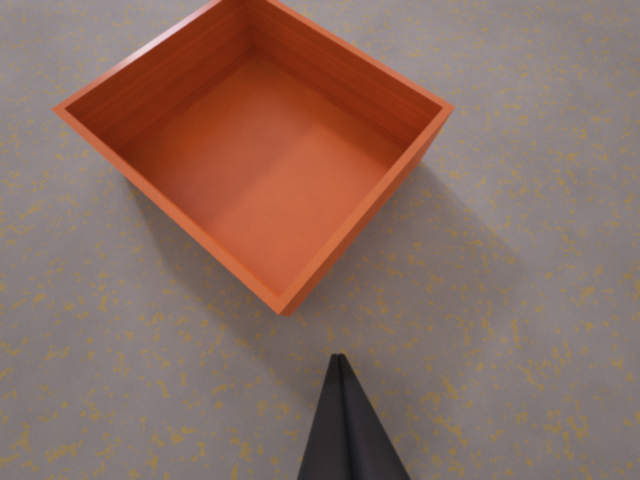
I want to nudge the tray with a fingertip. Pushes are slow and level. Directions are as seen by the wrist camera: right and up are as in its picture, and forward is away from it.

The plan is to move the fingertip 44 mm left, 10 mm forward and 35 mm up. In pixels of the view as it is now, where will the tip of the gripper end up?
(248, 279)

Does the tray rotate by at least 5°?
Yes.

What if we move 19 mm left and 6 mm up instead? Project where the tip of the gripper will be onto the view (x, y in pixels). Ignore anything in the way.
(296, 345)

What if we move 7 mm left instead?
(322, 357)
